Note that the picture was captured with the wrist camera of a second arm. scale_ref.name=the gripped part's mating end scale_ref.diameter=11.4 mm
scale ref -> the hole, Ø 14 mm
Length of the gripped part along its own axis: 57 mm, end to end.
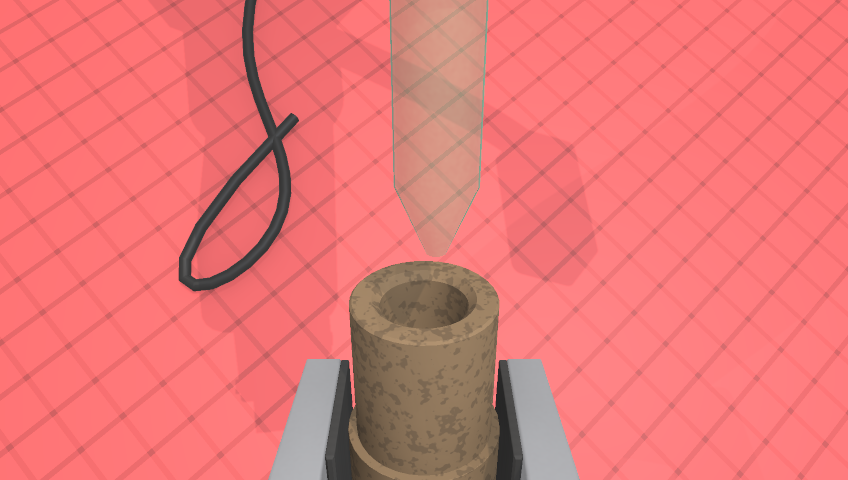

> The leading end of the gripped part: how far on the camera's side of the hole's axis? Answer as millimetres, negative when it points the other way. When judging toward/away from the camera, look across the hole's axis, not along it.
6

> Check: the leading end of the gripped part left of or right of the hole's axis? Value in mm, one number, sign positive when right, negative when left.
2

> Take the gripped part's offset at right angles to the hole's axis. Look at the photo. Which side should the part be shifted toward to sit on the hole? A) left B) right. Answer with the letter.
A

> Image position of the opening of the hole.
[424, 297]

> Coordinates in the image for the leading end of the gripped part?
[435, 252]

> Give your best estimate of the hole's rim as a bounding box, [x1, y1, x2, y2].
[379, 274, 468, 323]

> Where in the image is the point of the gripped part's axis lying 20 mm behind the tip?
[437, 112]

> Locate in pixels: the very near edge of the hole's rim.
[423, 323]

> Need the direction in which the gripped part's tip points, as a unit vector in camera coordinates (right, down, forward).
[0.00, 0.88, 0.47]

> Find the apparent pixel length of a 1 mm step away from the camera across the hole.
3.5

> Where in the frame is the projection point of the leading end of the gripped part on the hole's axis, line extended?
[424, 232]

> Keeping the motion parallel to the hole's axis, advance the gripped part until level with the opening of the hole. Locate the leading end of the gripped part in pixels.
[435, 318]

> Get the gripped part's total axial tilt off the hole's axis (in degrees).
0
